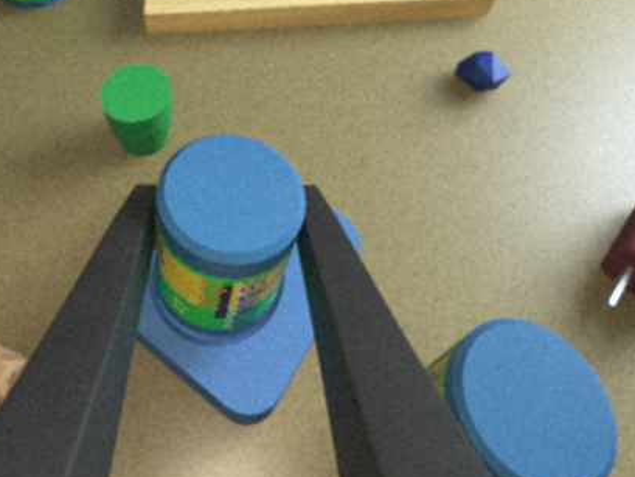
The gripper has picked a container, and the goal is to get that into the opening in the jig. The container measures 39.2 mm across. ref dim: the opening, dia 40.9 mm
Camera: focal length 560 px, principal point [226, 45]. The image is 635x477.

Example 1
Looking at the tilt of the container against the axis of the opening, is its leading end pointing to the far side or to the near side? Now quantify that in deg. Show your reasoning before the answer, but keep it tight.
Leading end at [216, 273]
30 mm back along its center line: [225, 223]
If it were straight, that would be at [215, 235]
The difference has a component of 12.2 px to the far side
At about 3.5 px/mm, that's 12.2 / 3.5 = 3.5 mm
Its tail end leans asin(3.5 / 30) = 7° that way, so its leading end points to the near side
=> Near side, 7 degrees

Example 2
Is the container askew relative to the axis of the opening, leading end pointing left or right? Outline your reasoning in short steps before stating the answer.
Leading end at [216, 273]
30 mm back along its center line: [225, 223]
If it were straight, that would be at [215, 235]
The difference has a component of 11.1 px right
At about 3.6 px/mm, that's 11.1 / 3.6 = 3.1 mm
Its tail end leans asin(3.1 / 30) = 6° that way, so its leading end points left
=> Left

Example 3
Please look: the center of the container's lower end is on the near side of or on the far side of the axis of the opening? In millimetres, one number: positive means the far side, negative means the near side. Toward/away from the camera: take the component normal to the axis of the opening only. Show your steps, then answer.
Leading end at [216, 273], opening at [216, 271]
Gap along the axis ≈ 7.1 mm
Pushed straight in, it lands at [216, 281]
Its miss has a component of 9.8 px to the near side
Scale that way ≈ 3.13 px/mm
Offset = 9.8 / 3.13 = 3.1 mm
=> -3.1
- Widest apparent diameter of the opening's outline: 127 px
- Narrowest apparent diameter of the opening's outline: 123 px
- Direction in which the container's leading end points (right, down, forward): [-0.10, 0.74, 0.67]
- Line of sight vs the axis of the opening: 19 degrees
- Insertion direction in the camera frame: [0.00, 0.65, 0.76]
